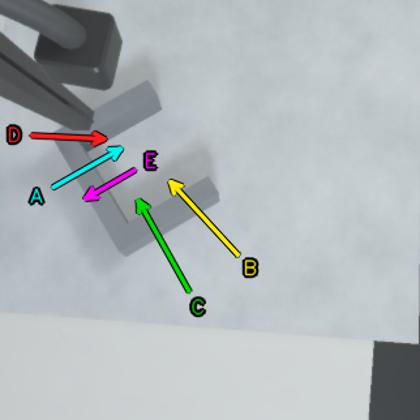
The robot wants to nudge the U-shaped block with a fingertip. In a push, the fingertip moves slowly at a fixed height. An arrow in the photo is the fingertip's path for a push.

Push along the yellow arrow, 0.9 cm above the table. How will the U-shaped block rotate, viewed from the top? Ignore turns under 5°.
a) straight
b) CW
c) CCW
c
